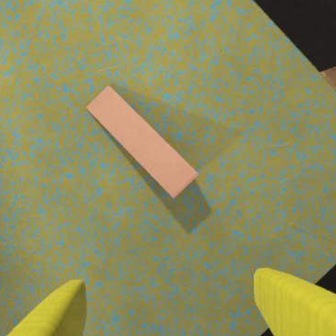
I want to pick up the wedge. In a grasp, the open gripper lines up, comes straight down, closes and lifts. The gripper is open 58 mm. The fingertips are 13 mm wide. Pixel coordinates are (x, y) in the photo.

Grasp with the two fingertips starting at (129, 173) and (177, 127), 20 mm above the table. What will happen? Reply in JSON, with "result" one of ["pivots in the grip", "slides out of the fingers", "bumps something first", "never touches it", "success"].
{"result": "success"}
